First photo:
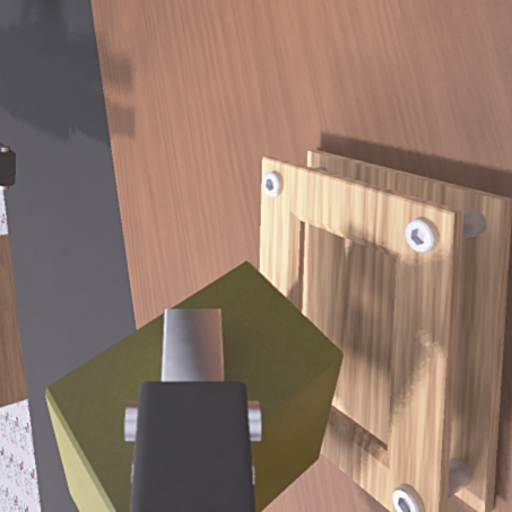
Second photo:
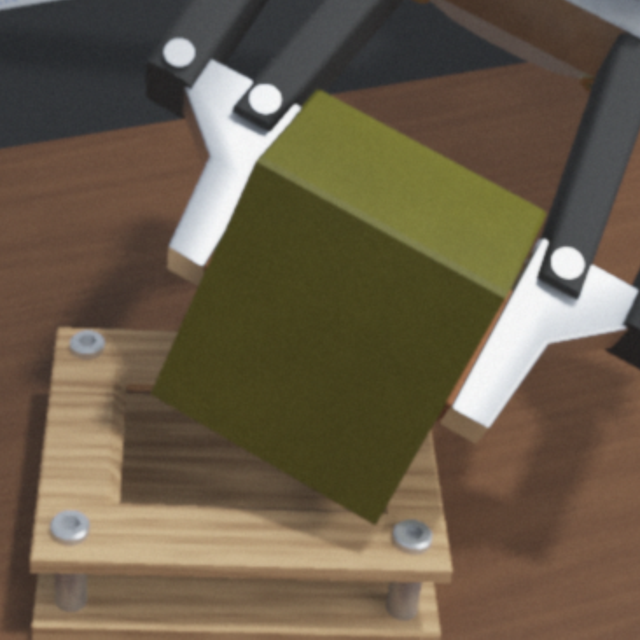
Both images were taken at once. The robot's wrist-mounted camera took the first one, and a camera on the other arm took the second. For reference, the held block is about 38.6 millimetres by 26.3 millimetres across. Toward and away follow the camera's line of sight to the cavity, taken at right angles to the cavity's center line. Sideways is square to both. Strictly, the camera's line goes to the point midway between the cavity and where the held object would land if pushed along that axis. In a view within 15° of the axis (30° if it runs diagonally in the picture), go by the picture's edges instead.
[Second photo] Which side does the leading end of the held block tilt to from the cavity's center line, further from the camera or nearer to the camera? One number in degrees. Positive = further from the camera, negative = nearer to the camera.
-2.5
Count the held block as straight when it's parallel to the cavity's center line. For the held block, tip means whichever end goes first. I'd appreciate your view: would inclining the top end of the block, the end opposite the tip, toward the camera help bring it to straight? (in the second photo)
Yes
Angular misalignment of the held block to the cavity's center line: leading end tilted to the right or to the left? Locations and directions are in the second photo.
Left
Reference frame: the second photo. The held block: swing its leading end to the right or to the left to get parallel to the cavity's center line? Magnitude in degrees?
Right, 17.4°
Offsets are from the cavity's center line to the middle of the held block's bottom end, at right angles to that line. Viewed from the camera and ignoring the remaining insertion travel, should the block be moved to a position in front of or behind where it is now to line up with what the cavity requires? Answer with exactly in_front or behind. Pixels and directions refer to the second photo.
behind
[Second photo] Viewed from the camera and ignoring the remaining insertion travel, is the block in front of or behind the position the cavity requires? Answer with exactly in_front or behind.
in_front
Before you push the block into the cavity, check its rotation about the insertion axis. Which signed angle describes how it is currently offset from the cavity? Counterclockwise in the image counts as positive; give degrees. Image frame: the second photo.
-23.6°
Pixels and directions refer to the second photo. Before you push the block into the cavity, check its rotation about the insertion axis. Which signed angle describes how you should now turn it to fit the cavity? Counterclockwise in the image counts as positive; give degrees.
+23.6°
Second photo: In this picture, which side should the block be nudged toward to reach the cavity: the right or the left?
It should be nudged toward the left.
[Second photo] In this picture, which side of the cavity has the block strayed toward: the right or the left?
It has strayed toward the right.
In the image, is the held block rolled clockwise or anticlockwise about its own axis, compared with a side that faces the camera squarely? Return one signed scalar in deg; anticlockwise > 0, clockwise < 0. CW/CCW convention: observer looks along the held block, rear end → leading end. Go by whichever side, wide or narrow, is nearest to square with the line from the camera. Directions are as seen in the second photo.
-3.3
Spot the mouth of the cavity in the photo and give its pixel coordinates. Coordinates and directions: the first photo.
(335, 328)
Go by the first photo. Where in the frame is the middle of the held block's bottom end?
(285, 359)
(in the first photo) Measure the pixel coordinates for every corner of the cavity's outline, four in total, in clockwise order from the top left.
(295, 220), (391, 260), (382, 454), (290, 384)
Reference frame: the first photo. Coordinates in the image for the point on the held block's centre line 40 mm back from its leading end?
(122, 485)
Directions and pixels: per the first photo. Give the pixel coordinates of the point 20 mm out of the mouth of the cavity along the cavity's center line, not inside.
(261, 354)
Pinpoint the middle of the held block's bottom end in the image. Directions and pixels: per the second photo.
(289, 415)
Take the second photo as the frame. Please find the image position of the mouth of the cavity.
(245, 437)
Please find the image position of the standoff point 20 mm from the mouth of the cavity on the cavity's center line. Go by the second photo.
(251, 343)
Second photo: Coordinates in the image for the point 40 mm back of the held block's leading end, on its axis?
(389, 218)
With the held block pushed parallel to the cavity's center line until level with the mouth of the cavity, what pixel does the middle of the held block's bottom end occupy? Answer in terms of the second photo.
(285, 459)
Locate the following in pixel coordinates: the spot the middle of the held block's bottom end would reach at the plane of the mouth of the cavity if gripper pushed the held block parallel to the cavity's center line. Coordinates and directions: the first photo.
(318, 347)
